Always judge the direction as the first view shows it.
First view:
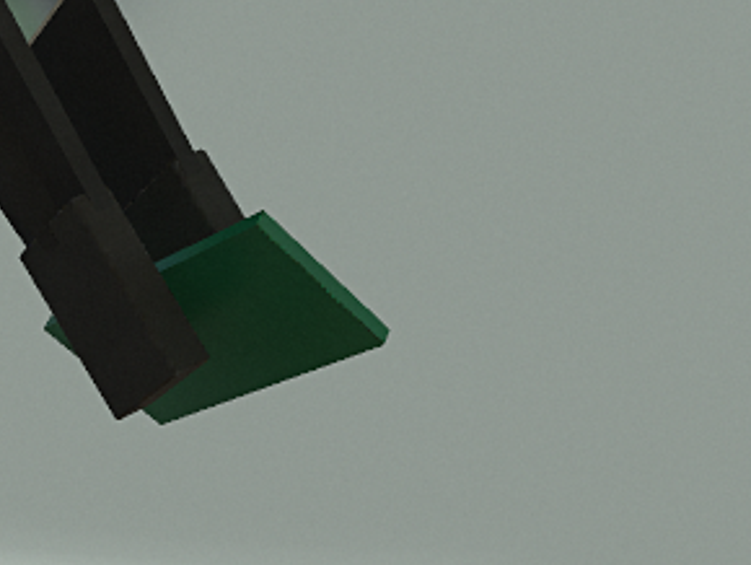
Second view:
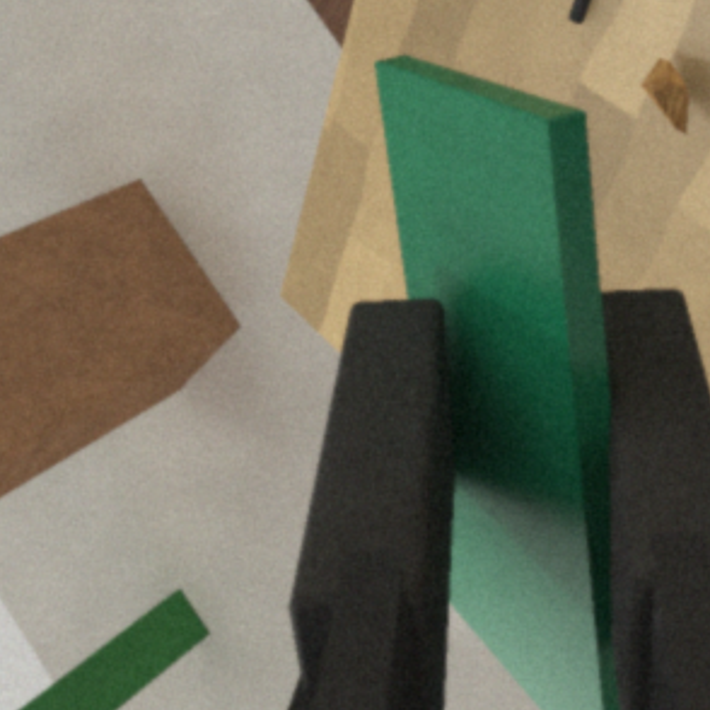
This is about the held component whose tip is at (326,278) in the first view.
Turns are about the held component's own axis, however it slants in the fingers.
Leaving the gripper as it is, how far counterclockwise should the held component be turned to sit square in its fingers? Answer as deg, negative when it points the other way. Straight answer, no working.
-30

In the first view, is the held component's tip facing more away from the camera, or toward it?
toward

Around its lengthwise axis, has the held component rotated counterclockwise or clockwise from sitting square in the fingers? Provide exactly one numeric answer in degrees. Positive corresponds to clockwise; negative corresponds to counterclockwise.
-30
